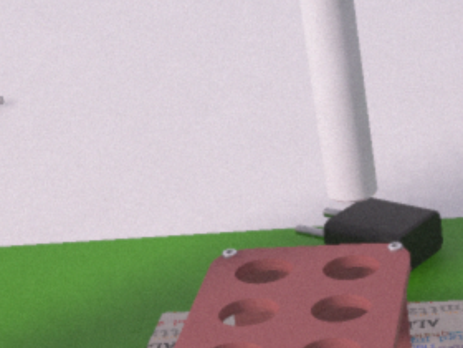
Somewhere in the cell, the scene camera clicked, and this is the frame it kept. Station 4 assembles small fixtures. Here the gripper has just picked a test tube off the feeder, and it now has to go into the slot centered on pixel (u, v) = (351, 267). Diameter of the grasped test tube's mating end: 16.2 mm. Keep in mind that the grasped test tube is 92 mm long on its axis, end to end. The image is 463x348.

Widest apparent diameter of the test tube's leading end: 46 px
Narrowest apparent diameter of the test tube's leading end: 17 px
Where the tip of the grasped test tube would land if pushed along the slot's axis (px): [363, 287]
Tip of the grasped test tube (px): [352, 193]
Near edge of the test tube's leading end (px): [353, 202]
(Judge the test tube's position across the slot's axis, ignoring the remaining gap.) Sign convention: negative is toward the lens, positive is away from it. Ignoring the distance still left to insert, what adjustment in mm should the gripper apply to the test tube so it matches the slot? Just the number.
16.3
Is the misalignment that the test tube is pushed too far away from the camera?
No
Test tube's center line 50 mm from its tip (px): [332, 45]
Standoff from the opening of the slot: 34.2 mm
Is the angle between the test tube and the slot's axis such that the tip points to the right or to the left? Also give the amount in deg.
Right, 1°
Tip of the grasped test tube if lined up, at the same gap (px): [340, 175]
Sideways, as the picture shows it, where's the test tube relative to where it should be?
Too far right
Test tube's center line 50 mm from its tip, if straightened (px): [336, 46]
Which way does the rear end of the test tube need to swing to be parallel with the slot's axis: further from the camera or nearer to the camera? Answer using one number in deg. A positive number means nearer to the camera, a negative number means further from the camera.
1
